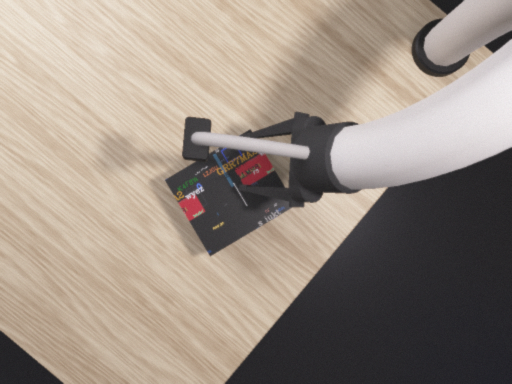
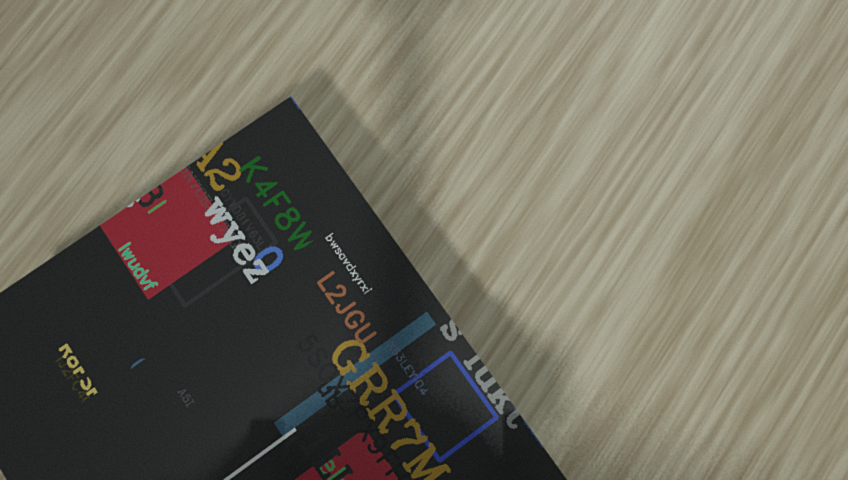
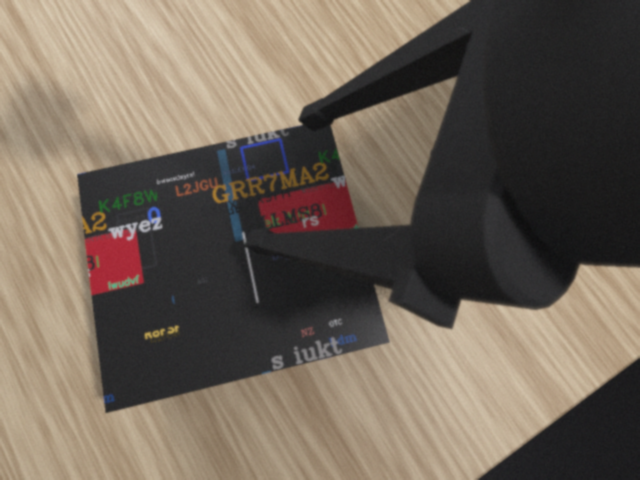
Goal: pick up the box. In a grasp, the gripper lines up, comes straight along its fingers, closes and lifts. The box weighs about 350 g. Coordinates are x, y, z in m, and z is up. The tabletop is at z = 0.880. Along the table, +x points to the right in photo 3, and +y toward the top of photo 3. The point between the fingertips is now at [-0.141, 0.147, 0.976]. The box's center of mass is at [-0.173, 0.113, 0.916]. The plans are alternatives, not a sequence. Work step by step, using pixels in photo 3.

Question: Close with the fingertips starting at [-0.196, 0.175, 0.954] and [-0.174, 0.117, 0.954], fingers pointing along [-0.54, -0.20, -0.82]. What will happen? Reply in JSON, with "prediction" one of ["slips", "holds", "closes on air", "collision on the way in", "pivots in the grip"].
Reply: Open fingertips: [190, 147] and [223, 246]
Their height above the table: 0.074 m
Way in: a finger hits the box at [238, 256].
Answer: {"prediction": "collision on the way in"}

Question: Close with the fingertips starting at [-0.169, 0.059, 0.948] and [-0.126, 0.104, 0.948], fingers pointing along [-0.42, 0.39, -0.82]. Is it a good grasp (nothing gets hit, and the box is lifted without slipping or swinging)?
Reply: Open fingertips: [231, 357] and [312, 272]
Their height above the table: 0.068 m
Way in: a finger hits the box at [232, 381].
Answer: No.
